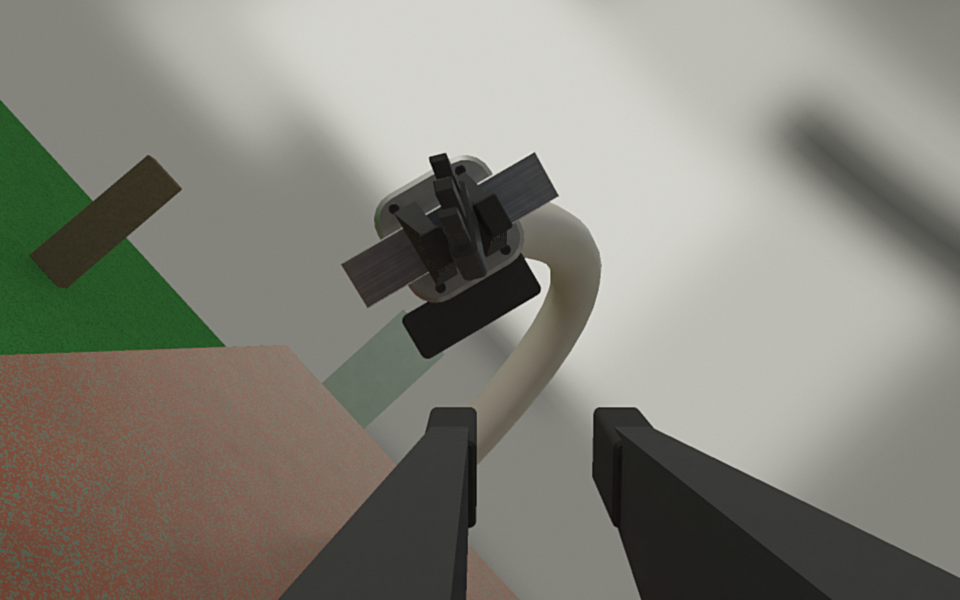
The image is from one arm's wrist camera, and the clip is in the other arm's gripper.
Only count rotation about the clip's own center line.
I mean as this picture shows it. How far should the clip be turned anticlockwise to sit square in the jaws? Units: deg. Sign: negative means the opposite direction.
+19

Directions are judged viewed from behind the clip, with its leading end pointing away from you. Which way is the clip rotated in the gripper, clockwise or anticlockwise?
Anticlockwise

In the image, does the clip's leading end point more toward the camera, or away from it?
Toward
